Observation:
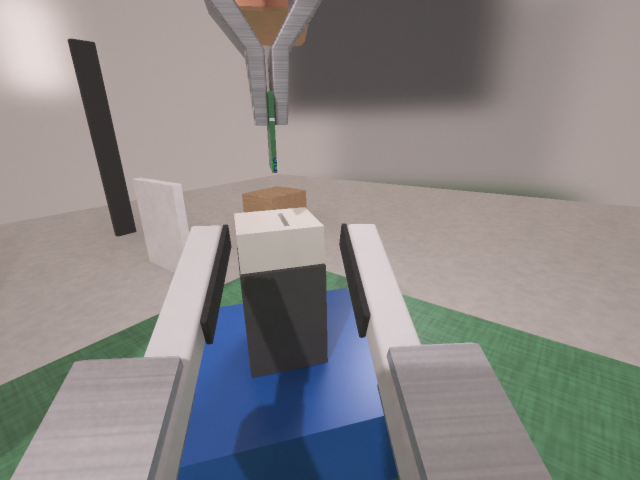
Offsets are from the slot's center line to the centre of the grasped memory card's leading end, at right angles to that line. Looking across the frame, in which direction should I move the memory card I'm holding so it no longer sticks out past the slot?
To the right.

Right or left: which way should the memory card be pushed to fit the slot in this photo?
It should be pushed to the right.

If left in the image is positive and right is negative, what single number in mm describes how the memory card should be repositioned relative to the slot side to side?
-3.3 mm
